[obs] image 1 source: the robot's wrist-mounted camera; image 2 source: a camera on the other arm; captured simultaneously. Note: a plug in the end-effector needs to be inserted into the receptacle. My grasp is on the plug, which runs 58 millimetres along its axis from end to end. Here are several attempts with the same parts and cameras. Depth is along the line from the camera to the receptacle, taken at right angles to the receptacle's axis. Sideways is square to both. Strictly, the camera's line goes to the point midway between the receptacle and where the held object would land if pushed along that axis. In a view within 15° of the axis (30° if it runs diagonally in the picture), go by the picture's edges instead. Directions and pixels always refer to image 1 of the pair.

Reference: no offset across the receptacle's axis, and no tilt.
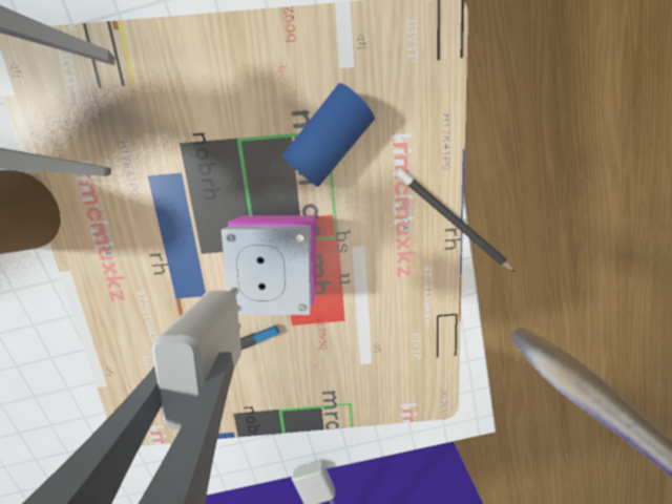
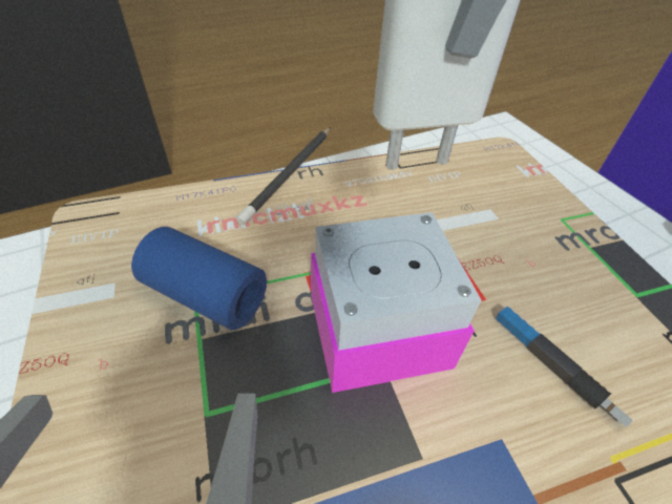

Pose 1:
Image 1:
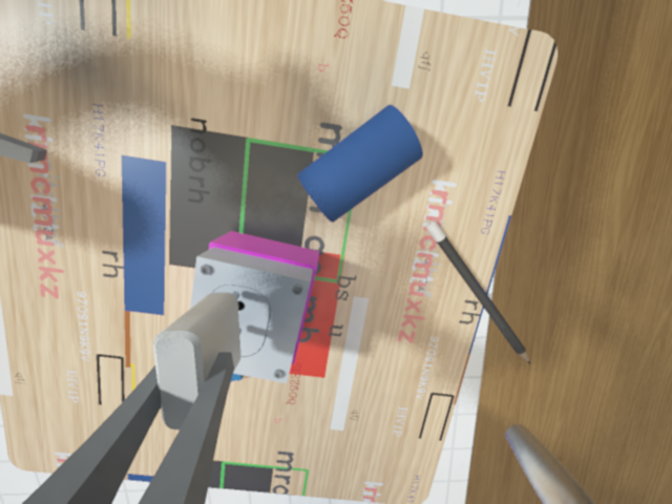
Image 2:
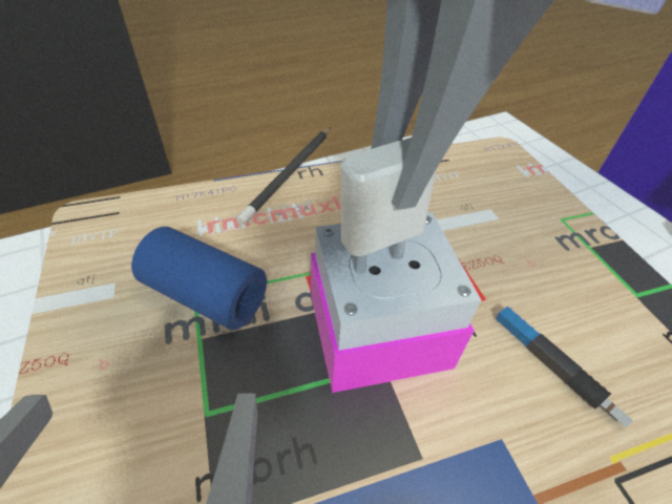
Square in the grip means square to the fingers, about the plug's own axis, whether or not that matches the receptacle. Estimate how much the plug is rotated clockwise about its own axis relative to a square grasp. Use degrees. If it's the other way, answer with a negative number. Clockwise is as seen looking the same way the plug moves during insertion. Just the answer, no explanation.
0

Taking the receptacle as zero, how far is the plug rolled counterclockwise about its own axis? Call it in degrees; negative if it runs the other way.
13

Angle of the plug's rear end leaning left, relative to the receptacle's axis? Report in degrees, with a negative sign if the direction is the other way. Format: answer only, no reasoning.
2

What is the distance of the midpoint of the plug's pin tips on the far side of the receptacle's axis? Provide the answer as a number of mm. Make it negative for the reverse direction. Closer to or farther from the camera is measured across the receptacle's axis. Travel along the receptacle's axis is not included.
-7.1

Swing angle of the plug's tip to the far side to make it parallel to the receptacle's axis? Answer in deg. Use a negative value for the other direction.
-3

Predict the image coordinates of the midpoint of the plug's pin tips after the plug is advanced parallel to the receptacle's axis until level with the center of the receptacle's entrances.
x=239, y=309
